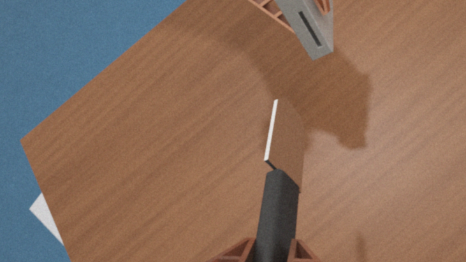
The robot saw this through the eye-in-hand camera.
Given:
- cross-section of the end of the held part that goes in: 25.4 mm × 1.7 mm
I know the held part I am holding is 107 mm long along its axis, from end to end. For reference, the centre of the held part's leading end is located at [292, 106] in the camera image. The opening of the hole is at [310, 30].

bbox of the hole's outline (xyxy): [297, 11, 321, 47]
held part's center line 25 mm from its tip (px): [287, 144]
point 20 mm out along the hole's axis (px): [309, 48]
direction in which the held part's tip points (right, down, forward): [0.05, -0.75, 0.66]
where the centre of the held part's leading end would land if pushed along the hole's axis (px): [300, 33]
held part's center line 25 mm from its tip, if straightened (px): [288, 144]
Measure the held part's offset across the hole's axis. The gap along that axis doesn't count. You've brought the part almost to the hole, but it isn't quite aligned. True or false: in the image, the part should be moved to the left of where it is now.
False
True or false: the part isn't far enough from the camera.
False
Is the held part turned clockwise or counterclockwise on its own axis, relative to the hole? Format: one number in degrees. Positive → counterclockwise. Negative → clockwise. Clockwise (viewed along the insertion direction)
1
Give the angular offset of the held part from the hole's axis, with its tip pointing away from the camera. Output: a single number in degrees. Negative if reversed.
-1
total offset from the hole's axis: 6.7 mm
